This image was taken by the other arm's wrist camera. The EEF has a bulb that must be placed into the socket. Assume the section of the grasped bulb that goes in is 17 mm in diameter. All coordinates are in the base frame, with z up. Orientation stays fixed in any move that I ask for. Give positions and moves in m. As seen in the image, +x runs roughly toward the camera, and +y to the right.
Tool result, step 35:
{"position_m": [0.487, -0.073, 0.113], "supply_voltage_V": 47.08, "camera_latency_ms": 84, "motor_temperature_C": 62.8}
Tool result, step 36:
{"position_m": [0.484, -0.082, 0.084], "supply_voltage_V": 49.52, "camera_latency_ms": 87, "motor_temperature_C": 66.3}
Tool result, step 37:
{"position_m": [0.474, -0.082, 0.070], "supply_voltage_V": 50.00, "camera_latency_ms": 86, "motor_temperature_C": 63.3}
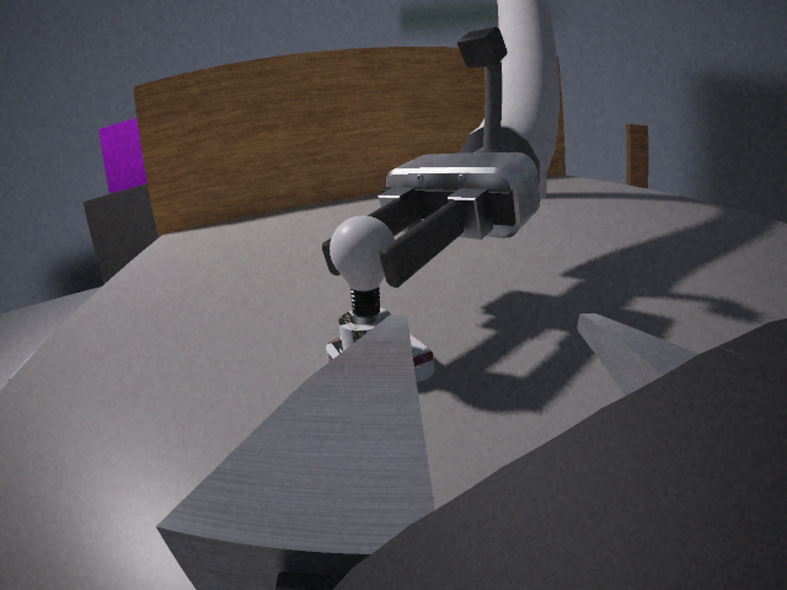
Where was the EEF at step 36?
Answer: [0.484, -0.082, 0.084]
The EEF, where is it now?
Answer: [0.474, -0.082, 0.070]
